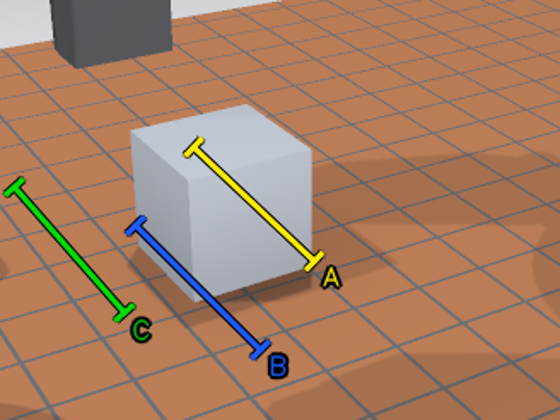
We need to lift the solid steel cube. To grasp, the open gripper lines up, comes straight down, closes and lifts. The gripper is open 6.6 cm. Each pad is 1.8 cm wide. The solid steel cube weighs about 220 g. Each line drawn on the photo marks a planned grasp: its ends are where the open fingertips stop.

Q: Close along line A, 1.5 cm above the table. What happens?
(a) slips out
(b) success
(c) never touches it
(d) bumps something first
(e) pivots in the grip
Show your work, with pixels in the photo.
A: Open fingertips: (193, 147) and (314, 261)
Way in: clear.
The fingers overlap it by 1.6 cm from their tips.
Width at the pads: 3.0 cm
Once gripped, the pads press on it head-on.
Weight: about 220 g
Center of mass: (221, 198), 0.7 cm horizontally from the middle of where it's gripped
The pads can hold that.
Answer: b
